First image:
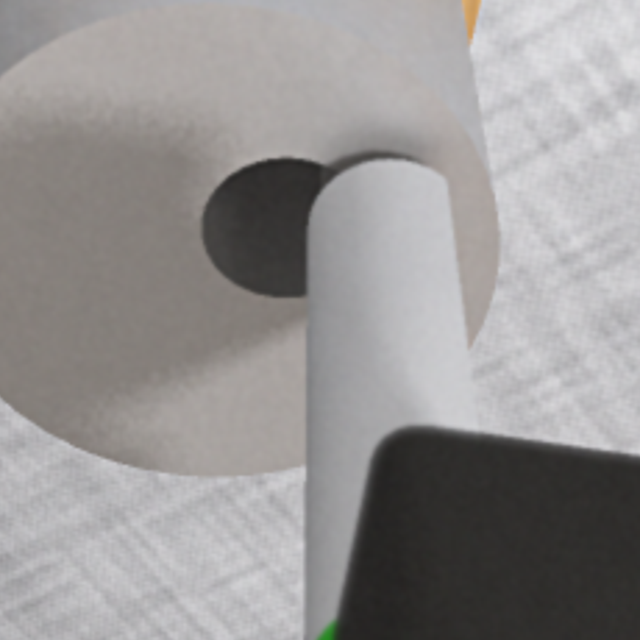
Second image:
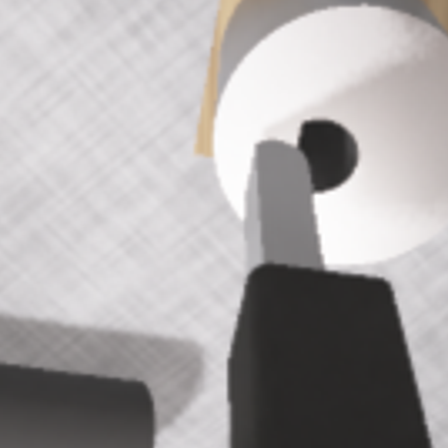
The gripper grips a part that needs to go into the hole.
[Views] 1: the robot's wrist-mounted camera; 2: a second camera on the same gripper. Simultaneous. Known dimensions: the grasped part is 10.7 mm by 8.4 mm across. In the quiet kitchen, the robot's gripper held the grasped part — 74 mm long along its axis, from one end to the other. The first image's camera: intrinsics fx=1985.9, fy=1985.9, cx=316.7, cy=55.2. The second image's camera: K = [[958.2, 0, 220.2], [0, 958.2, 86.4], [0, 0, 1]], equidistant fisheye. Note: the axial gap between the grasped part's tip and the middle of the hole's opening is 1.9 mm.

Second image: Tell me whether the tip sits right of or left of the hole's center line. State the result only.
left

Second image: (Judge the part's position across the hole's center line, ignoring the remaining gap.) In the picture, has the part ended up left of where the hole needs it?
Yes

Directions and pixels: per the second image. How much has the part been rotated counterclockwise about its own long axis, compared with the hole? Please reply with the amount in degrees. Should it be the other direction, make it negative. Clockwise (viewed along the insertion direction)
0

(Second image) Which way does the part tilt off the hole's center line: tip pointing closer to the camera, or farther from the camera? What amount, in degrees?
5 degrees closer

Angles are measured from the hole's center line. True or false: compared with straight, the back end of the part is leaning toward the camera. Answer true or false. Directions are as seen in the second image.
false
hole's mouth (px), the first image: (286, 229)
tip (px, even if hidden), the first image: (388, 227)
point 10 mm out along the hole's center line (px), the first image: (286, 318)
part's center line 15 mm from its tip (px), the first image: (396, 349)
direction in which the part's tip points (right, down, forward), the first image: [0.00, -0.41, 0.91]
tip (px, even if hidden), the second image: (270, 171)
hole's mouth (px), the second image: (318, 156)
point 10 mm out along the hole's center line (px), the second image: (324, 186)
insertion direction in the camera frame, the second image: [0.02, -0.32, 0.95]
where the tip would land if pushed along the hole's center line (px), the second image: (269, 166)
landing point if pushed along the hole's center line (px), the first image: (386, 210)
